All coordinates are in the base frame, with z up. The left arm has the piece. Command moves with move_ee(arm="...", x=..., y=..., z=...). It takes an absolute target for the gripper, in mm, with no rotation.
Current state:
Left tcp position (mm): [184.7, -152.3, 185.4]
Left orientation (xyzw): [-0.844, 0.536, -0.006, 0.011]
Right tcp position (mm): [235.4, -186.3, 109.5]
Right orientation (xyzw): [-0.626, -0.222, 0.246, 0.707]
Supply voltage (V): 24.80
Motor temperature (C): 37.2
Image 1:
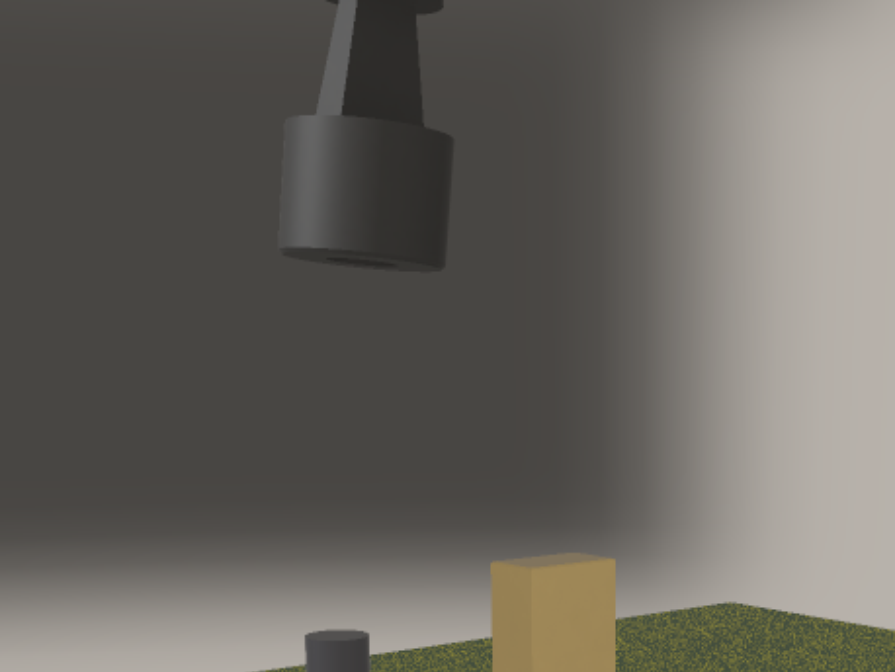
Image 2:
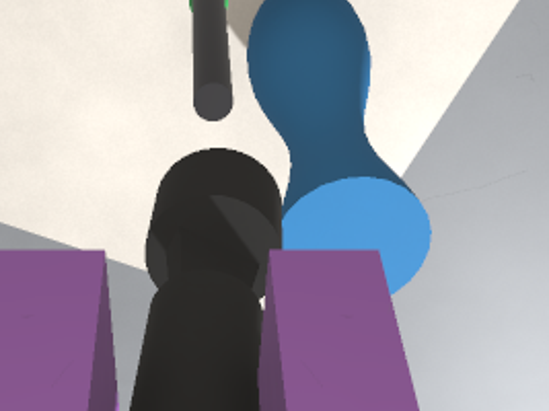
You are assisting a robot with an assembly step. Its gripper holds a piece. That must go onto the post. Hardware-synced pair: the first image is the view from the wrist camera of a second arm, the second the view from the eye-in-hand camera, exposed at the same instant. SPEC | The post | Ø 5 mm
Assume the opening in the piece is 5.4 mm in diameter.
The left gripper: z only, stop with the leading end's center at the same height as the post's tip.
move_ee(arm="left", x=184.7, y=-152.3, z=156.7)
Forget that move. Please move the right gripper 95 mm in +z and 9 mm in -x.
move_ee(arm="right", x=226.4, y=-186.3, z=204.5)
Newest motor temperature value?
37.2 C
